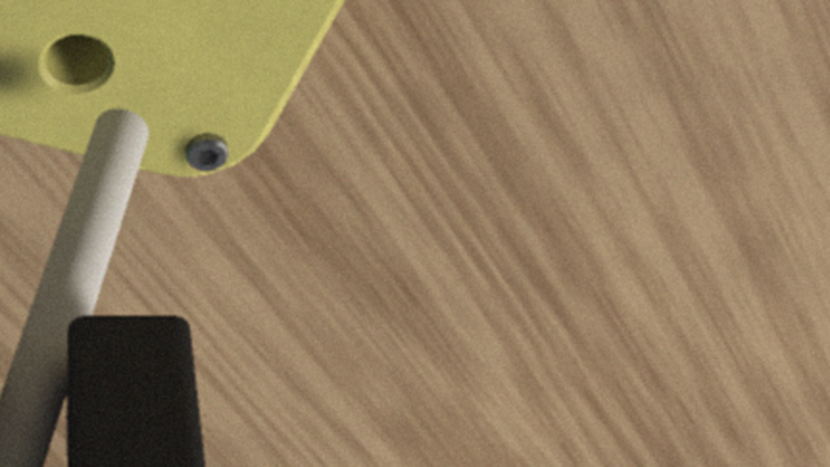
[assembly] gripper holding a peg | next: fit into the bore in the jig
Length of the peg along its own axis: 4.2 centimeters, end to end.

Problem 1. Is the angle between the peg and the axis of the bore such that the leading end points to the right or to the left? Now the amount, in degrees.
Right, 14.4°
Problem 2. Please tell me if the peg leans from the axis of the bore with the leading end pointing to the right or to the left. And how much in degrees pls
Right, 14.4°
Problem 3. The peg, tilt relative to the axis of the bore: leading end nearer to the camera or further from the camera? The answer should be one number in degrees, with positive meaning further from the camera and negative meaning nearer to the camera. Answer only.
1.0
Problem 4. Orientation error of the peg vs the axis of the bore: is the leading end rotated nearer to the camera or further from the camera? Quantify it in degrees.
Further, 1.0°
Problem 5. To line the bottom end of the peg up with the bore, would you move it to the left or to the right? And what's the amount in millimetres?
Left, 4 mm
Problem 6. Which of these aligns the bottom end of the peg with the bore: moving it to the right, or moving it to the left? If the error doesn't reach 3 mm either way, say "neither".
Left
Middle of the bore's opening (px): (76, 64)
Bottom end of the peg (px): (121, 130)
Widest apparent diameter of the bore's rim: 64 px
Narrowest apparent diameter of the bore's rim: 51 px
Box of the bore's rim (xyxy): [44, 38, 108, 89]
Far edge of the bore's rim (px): (78, 89)
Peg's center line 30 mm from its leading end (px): (41, 372)
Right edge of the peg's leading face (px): (148, 133)
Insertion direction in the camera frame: [0.00, -0.76, 0.64]
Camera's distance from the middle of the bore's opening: 16.5 cm
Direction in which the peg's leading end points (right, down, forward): [0.25, -0.74, 0.63]
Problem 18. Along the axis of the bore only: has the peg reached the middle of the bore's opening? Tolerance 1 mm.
No
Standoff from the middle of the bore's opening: 9 mm
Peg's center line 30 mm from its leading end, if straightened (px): (135, 381)
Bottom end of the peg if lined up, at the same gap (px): (78, 126)
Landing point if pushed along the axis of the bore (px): (118, 67)
